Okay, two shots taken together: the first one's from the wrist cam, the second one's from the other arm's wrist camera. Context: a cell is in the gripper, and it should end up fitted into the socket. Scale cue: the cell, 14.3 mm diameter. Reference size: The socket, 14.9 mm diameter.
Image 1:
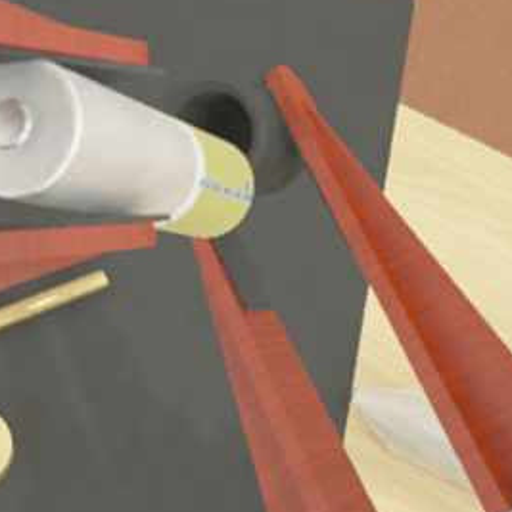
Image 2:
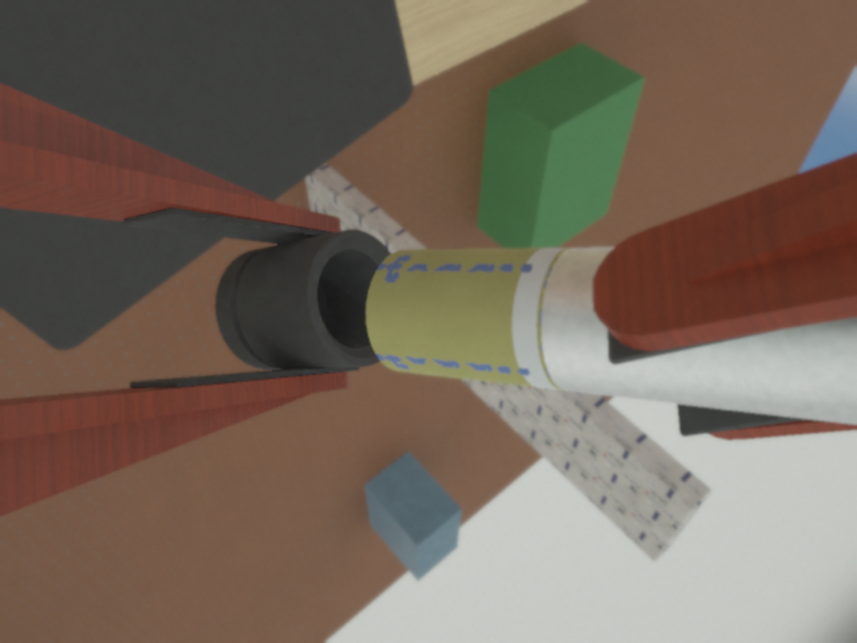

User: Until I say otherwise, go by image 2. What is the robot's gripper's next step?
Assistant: Swing the cell's rear end 6.8° up in the image and 3.8° toward the camera, pivoting on its tip. Move the cell 0.0022 m up in the image and 0.0126 m away from the camera. Then push it straight in.
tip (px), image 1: [207, 188]
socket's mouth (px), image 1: [207, 134]
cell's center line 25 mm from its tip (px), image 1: [129, 163]
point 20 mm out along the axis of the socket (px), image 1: [148, 127]
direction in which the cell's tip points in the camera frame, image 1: [0.34, 0.15, 0.93]
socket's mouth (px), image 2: [362, 297]
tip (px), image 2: [403, 310]
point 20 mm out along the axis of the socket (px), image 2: [470, 285]
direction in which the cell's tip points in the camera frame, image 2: [-0.82, -0.05, 0.58]
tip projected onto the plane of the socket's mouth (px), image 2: [298, 320]
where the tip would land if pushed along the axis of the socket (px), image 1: [258, 188]
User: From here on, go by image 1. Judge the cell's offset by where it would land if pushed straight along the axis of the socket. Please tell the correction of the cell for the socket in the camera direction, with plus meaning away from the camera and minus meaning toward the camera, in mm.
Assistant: +9.8 mm
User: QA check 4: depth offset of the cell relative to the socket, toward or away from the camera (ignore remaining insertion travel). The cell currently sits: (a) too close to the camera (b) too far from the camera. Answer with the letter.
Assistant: a
